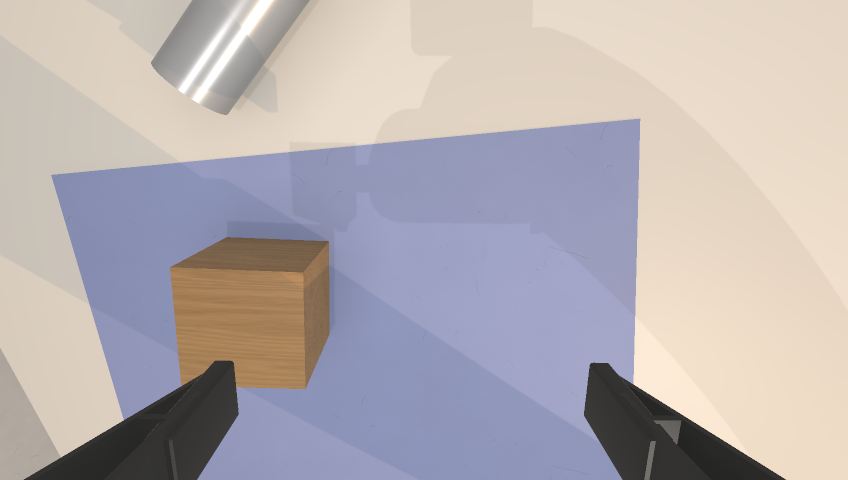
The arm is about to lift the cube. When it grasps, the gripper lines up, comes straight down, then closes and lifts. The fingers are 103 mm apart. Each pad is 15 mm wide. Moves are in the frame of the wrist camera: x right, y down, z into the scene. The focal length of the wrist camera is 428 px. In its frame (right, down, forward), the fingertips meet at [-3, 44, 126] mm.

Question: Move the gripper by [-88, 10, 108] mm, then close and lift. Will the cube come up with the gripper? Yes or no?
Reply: Yes

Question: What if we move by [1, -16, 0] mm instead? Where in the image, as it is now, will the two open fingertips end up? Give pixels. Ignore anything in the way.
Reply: [239, 334] and [588, 336]

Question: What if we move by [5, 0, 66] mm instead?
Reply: [312, 336] and [541, 337]

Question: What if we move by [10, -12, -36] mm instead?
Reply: [209, 392] and [696, 394]

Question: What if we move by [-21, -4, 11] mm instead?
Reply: [184, 362] and [507, 364]

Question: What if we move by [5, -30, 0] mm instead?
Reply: [255, 285] and [603, 288]

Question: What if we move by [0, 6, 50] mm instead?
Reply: [290, 359] and [540, 361]

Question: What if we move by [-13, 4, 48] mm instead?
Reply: [257, 357] and [511, 358]
